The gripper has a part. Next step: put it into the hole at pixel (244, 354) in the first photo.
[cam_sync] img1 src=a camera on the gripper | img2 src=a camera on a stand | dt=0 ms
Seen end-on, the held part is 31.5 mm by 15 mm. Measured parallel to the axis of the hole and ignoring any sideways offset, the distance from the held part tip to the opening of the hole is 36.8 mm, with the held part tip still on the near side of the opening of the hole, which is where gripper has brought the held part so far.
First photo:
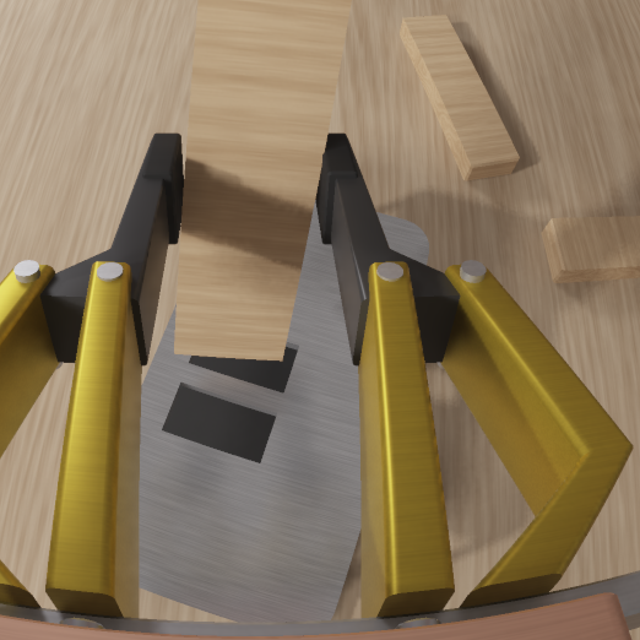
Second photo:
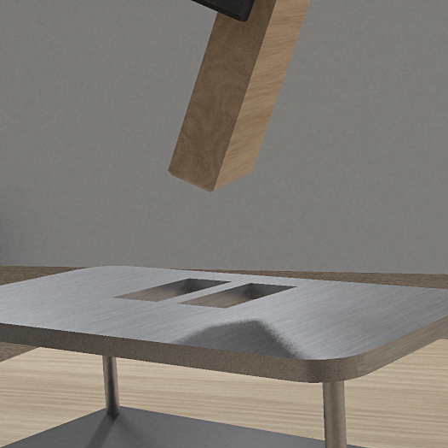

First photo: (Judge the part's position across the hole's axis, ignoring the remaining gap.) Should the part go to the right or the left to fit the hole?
It should go to the right.
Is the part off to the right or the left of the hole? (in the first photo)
It's off to the left.
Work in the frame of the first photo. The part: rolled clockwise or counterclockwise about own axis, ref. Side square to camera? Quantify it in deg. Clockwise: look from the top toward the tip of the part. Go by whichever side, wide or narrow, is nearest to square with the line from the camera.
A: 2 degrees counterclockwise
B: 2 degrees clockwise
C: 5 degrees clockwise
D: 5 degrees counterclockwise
D
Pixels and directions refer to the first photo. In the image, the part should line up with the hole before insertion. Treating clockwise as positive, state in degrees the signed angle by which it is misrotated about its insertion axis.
-18°
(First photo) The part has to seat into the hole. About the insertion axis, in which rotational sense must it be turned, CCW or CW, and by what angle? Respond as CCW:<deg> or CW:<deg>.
CW:18
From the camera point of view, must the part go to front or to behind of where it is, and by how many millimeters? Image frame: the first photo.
To behind, 8.5 mm
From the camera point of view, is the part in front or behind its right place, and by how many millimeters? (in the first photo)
In front, 8.5 mm
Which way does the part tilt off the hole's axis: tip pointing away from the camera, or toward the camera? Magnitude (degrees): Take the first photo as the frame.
24 degrees toward
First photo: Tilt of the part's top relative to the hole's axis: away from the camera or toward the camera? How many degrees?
24 degrees away
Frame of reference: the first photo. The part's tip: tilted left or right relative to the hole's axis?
left
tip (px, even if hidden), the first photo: [228, 342]
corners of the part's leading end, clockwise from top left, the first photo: [180, 324], [275, 330], [277, 360], [178, 354]
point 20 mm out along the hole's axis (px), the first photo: [243, 334]
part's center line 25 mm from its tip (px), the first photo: [236, 278]
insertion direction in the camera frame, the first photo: [0.00, 0.58, 0.81]
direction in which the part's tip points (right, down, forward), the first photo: [-0.11, 0.86, 0.49]
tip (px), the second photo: [210, 174]
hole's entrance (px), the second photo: [238, 294]
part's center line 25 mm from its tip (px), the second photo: [235, 99]
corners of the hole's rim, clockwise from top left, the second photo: [175, 303], [250, 282], [297, 286], [225, 308]
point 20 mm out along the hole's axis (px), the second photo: [235, 230]
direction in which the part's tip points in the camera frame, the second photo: [-0.36, 0.88, 0.30]
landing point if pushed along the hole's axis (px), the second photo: [217, 291]
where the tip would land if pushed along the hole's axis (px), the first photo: [231, 377]
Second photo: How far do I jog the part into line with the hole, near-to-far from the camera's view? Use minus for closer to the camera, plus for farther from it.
-7.5 mm
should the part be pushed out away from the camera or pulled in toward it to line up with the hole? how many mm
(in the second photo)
pulled in toward the camera, 7.5 mm
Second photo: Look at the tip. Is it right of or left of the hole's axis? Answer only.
left
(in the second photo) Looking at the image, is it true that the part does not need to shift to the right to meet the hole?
No
